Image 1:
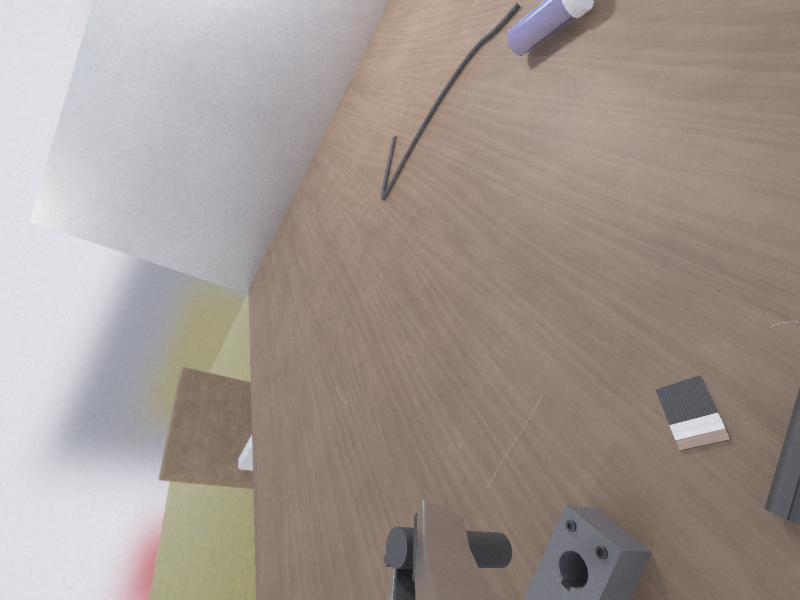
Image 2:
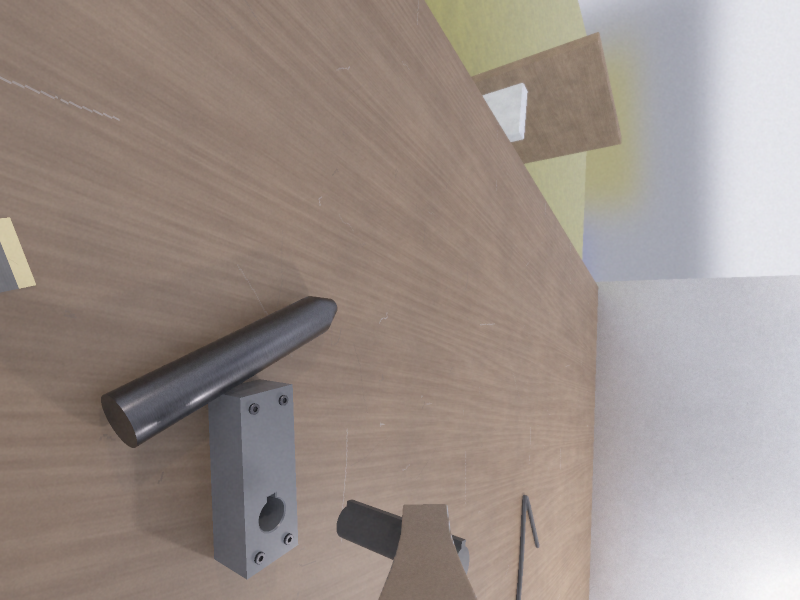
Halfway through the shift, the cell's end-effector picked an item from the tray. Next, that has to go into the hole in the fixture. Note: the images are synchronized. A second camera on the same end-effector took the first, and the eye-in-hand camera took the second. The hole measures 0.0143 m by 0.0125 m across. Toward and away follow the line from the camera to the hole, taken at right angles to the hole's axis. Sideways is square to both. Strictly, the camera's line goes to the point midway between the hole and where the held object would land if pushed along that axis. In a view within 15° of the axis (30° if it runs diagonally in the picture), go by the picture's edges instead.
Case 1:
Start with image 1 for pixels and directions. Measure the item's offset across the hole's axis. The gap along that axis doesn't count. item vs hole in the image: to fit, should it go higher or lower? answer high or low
low
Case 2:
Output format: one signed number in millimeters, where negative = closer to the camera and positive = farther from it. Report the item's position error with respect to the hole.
9.1
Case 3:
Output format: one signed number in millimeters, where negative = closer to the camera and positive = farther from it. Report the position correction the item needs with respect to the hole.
-9.1
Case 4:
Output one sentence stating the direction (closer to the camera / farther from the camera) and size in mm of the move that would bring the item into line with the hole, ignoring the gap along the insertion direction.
Move it 9.1 mm closer to the camera.
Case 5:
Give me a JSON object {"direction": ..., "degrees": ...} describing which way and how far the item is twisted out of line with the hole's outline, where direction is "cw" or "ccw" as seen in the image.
{"direction": "cw", "degrees": 16}
